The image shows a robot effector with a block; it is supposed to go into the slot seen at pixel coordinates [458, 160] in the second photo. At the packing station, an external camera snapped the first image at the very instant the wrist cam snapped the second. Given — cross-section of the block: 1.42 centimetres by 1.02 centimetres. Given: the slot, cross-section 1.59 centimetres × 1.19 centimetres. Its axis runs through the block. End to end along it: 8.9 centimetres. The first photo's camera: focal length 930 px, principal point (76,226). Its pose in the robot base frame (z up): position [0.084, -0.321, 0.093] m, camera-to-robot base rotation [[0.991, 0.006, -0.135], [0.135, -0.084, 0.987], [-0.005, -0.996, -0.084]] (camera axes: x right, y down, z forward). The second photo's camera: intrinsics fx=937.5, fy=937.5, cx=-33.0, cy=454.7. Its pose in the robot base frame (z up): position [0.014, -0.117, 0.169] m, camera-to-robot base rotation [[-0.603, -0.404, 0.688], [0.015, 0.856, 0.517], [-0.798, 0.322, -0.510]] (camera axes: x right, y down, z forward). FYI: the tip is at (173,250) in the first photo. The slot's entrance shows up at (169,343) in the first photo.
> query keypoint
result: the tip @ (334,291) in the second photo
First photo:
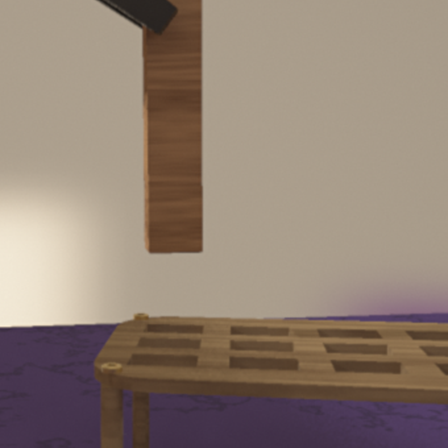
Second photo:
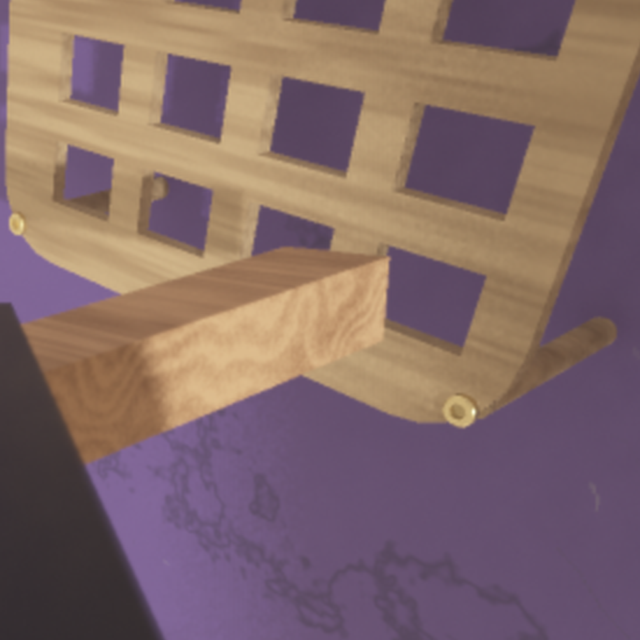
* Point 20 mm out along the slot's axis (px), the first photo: (169,265)
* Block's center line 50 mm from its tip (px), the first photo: (171,60)
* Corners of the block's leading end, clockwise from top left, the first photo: (144,248), (196,247), (202,252), (148,254)
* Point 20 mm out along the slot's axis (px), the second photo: (369,187)
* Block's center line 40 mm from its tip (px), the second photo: (108,370)
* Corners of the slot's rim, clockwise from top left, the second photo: (414,102), (535,125), (504,221), (391,191)
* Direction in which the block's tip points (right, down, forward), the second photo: [0.79, -0.30, 0.53]
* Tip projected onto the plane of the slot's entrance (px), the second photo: (431,253)
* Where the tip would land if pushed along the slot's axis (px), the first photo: (172,333)
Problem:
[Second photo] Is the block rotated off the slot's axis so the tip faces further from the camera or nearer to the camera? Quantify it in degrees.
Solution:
Further, 1°
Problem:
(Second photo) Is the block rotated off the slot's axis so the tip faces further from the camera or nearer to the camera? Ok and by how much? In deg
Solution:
Further, 1°
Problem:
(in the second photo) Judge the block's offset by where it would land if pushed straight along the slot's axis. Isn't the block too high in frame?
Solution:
No
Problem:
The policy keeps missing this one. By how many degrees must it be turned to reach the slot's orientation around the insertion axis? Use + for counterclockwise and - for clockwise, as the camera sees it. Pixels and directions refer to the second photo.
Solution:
-11°
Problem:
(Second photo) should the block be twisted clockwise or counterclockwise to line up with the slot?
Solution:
clockwise
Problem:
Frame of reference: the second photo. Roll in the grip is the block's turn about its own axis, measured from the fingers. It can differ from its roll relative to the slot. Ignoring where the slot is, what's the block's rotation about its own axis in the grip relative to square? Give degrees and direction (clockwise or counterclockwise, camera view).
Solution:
11° counterclockwise
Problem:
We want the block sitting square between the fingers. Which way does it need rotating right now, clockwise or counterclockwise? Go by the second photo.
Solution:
It needs rotating clockwise, by 11°.
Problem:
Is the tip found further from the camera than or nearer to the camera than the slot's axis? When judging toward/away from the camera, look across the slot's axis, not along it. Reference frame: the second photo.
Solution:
Further
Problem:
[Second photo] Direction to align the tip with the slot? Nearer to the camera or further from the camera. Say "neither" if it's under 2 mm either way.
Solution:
Nearer
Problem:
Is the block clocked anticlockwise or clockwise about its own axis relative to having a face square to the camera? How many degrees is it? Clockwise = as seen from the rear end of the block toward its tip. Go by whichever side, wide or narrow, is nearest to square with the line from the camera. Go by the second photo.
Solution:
Clockwise, 24°
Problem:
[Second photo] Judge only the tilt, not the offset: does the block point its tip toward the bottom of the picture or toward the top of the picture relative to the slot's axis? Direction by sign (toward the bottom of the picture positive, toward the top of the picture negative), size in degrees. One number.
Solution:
+1
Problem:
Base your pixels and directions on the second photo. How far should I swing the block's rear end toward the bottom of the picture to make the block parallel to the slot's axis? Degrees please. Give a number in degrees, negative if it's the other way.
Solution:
+1
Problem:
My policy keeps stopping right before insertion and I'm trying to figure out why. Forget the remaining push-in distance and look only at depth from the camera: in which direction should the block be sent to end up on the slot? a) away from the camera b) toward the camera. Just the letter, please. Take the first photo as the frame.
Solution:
b
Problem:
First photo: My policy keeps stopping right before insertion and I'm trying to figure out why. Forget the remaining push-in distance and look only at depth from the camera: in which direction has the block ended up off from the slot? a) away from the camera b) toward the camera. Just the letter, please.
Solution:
a
